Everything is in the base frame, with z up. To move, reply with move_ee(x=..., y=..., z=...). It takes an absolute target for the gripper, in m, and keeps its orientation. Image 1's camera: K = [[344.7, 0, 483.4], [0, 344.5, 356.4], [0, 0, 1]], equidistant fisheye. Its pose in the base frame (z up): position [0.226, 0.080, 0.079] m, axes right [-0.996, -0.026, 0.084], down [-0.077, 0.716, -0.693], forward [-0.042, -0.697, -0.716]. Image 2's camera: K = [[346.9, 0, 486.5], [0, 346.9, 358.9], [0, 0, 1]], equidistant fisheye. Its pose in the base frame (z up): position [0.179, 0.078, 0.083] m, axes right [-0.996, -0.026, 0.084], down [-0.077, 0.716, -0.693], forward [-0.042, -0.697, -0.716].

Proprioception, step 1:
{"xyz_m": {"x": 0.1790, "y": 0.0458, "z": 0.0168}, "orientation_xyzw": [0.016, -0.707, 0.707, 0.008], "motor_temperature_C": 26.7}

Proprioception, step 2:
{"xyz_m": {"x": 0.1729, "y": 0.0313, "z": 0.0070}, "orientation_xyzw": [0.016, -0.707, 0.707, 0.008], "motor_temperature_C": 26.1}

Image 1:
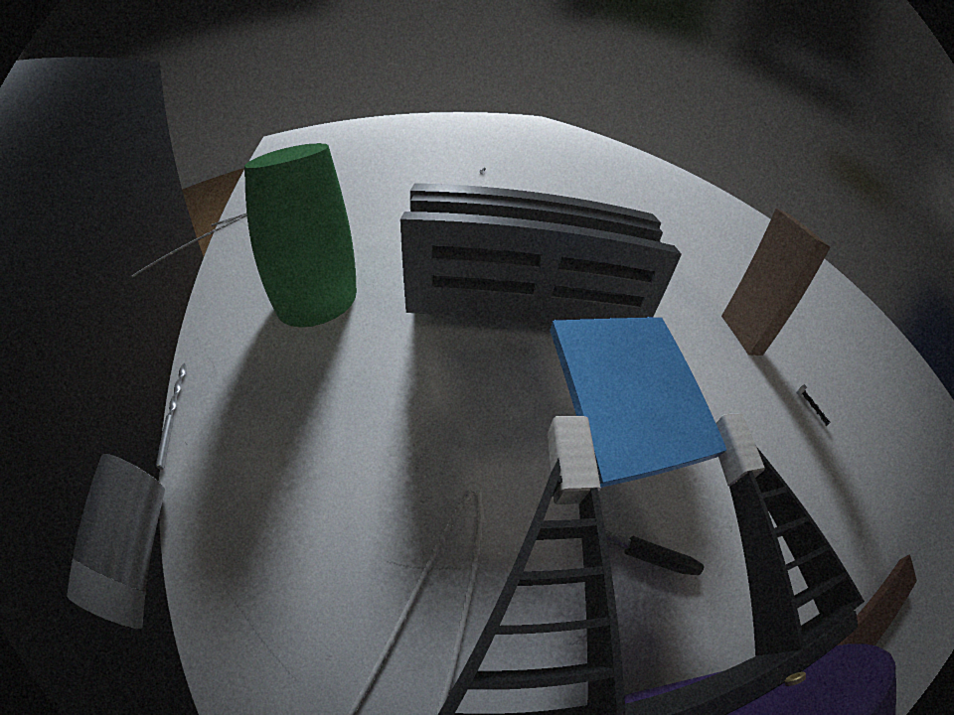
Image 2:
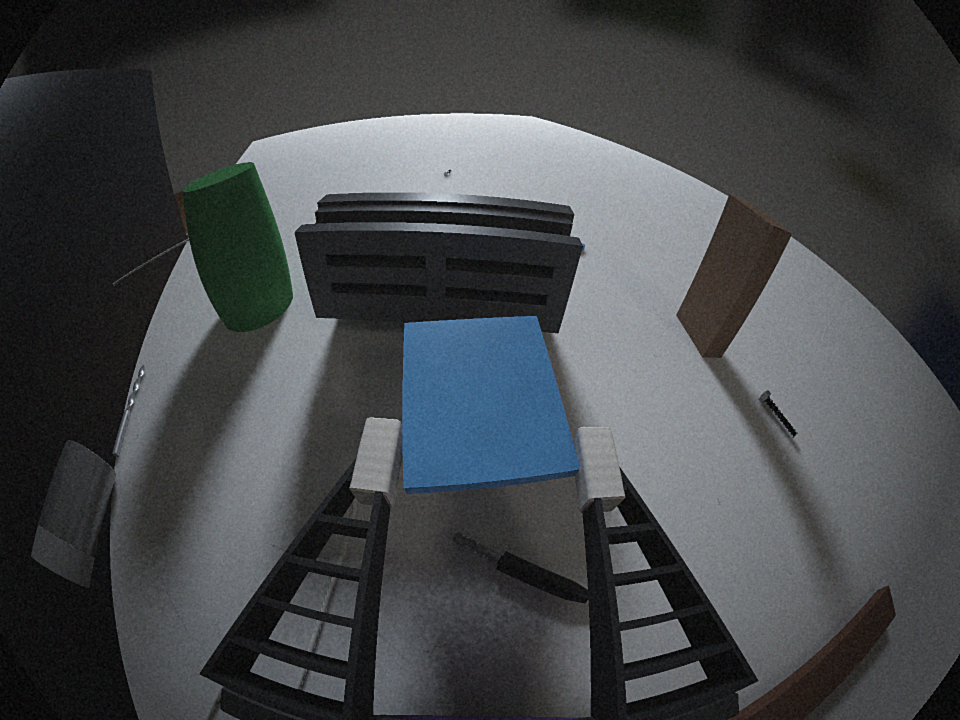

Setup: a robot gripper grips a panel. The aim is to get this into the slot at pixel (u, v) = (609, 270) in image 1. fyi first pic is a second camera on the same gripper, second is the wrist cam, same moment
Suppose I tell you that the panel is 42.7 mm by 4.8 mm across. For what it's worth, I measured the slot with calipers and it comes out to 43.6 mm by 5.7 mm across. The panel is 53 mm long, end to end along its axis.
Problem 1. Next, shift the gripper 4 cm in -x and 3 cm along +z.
move_ee(x=0.1329, y=0.0313, z=0.0370)
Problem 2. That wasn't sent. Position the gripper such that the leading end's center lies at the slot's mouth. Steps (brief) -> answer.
Now at {"x": 0.1729, "y": 0.0313, "z": 0.0070}
Move by {"x": -0.0093, "y": -0.0354, "z": 0.0006}
x: 0.1729 - 0.0093 = 0.1636
y: 0.0313 - 0.0354 = -0.0041
z: 0.0070 + 0.0006 = 0.0076
Final answer: move_ee(x=0.1636, y=-0.0041, z=0.0076)
